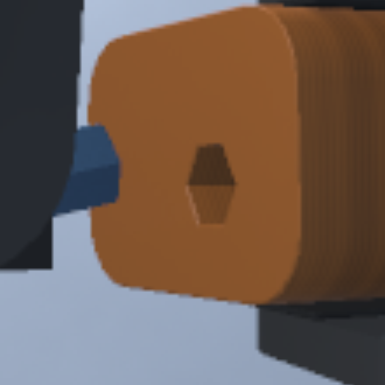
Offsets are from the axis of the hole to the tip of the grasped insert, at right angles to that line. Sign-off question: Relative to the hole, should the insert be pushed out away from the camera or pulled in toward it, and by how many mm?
Out away from the camera, 2.2 mm

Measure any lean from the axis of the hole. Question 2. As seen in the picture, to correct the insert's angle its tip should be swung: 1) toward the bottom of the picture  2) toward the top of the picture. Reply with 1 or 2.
1

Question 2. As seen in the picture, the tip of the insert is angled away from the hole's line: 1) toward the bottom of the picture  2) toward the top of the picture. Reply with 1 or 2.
2

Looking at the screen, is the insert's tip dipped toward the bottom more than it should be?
No

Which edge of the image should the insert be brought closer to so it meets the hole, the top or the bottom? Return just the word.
bottom

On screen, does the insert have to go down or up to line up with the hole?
Down
